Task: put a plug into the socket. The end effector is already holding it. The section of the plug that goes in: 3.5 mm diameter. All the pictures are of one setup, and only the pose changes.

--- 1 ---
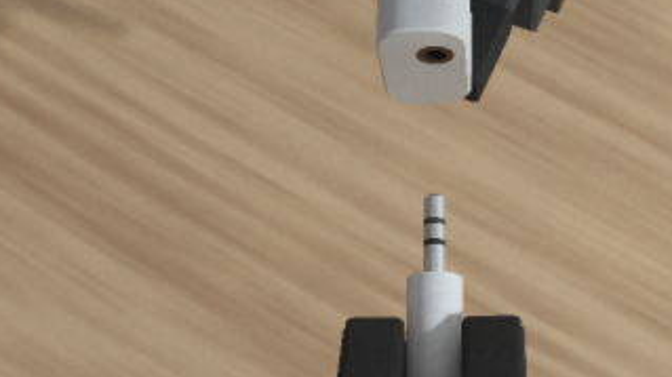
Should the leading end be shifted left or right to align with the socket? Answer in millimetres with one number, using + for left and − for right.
0.0
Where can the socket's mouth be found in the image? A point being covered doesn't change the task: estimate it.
[435, 55]
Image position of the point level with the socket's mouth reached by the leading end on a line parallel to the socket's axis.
[435, 55]
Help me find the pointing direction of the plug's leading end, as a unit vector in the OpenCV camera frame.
[-0.02, -0.94, 0.35]
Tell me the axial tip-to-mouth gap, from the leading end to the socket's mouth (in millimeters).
25.9 mm

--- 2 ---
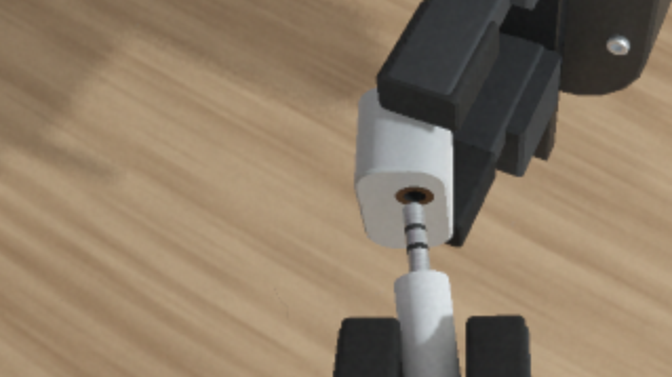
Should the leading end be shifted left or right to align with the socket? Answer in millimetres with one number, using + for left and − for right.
-0.3
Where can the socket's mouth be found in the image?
[414, 196]
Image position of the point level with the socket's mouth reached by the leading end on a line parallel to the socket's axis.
[412, 191]
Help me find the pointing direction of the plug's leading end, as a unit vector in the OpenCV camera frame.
[-0.13, -0.87, 0.48]
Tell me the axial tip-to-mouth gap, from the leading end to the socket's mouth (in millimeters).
2.7 mm

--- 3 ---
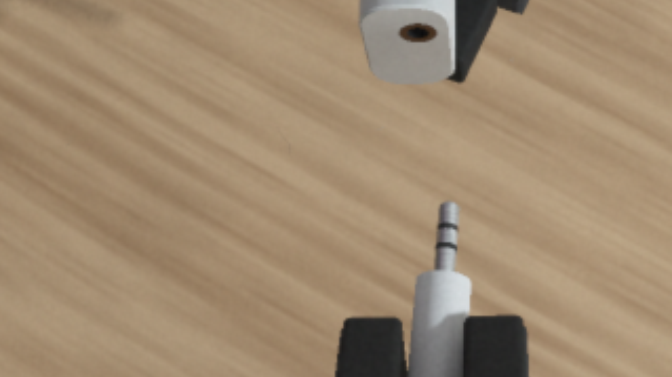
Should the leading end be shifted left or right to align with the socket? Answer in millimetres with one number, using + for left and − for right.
+5.4
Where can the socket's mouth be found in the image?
[418, 32]
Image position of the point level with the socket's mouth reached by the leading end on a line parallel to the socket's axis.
[449, 46]
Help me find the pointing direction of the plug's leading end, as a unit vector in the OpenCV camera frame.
[0.05, -0.87, 0.49]
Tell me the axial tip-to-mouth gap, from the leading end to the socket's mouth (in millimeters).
29.7 mm

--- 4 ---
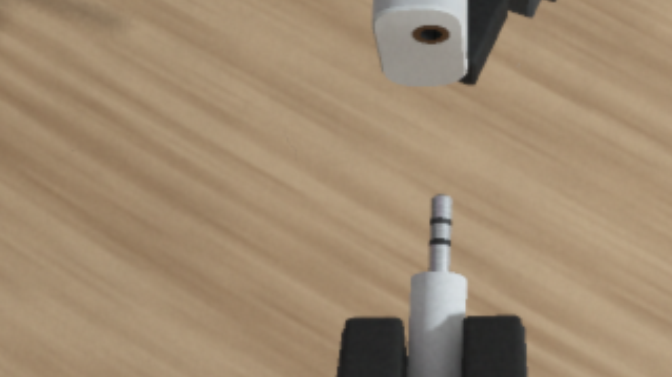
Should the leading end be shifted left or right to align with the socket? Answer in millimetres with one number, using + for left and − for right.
+1.9
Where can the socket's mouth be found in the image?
[431, 34]
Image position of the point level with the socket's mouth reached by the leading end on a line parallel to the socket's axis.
[442, 39]
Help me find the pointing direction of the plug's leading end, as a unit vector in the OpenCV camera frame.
[0.02, -0.93, 0.36]
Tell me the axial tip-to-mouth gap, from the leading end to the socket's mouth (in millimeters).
29.3 mm

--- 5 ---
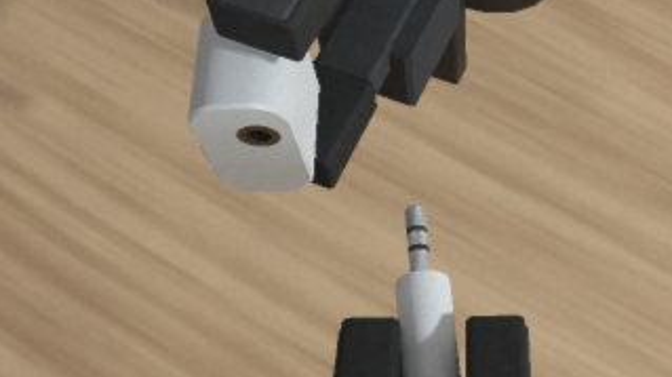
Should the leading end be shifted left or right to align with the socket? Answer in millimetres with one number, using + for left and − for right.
+24.8
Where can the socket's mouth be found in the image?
[258, 136]
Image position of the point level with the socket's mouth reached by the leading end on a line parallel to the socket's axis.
[414, 206]
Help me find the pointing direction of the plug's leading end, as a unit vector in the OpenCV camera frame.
[-0.12, -0.85, 0.52]
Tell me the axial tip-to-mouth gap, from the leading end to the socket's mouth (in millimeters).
0.3 mm

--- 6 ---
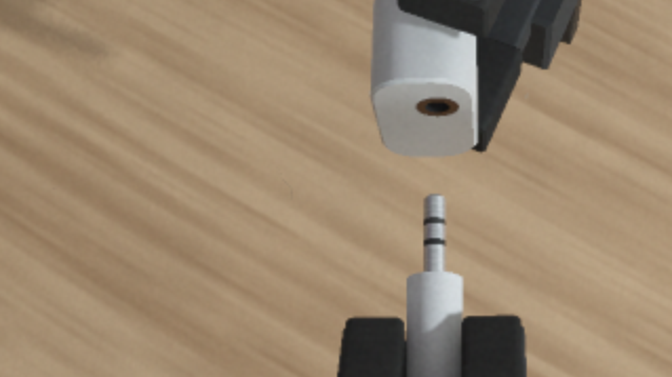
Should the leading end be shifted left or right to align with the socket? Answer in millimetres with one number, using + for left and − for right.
-0.4
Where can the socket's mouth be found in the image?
[437, 107]
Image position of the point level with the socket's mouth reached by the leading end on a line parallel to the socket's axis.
[434, 146]
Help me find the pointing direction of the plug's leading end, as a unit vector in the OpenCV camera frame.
[-0.02, -0.94, 0.35]
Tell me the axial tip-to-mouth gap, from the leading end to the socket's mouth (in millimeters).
8.7 mm

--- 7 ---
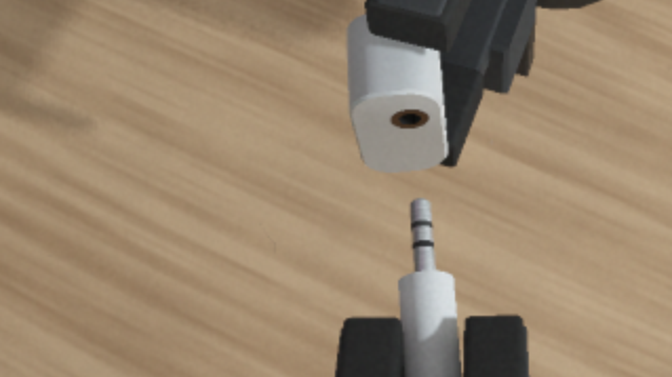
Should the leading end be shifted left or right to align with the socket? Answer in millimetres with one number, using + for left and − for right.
+0.7
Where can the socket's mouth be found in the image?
[409, 119]
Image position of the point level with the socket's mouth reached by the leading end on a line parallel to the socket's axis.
[414, 121]
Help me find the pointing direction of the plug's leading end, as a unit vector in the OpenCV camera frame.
[-0.09, -0.90, 0.43]
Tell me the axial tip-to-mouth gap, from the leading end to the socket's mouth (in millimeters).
15.0 mm

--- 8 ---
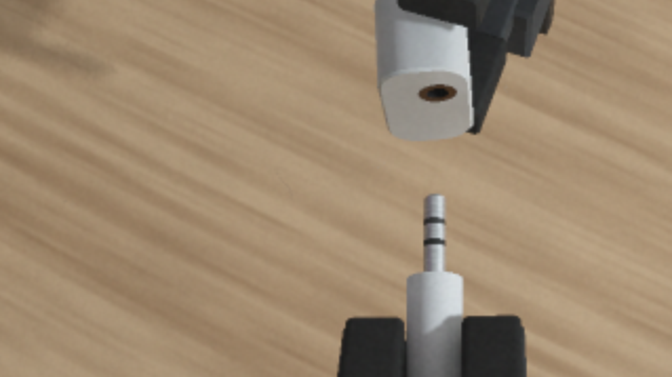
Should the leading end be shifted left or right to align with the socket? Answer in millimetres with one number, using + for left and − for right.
-1.7
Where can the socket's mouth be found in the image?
[437, 93]
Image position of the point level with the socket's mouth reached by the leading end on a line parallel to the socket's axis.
[427, 88]
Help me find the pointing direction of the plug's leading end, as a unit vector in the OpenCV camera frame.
[-0.02, -0.94, 0.35]
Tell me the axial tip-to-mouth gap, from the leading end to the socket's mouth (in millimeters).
19.5 mm
